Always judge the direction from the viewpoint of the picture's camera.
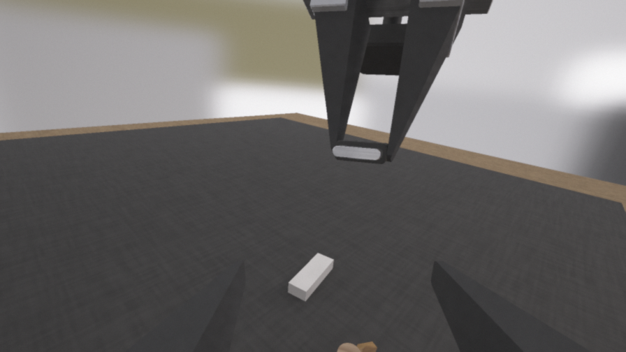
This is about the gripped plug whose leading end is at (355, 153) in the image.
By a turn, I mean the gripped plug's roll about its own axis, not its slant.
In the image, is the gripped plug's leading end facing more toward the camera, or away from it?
toward

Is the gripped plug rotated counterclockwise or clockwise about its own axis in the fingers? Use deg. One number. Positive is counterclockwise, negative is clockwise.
2.3
